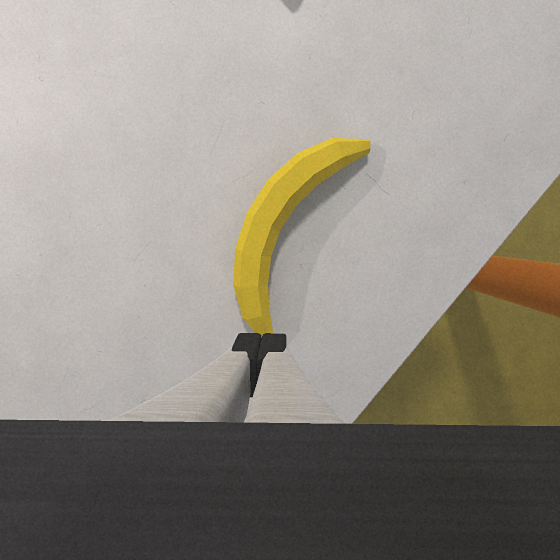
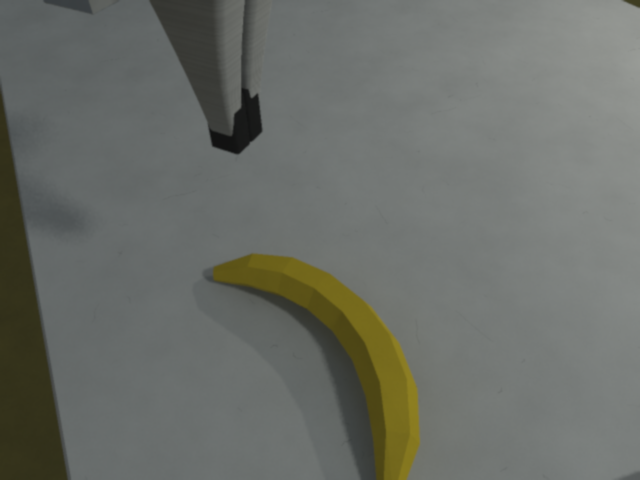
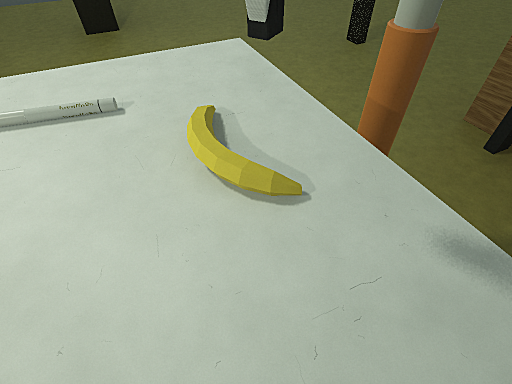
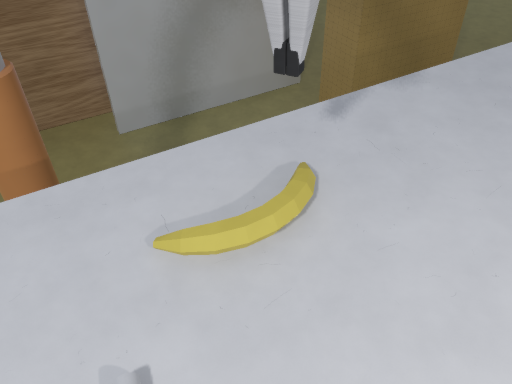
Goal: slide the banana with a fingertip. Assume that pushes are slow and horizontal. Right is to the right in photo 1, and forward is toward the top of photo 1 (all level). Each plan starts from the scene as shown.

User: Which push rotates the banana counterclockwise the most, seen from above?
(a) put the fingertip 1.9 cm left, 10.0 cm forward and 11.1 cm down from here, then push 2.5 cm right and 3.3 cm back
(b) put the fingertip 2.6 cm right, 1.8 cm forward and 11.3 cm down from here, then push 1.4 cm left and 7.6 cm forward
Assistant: (b)
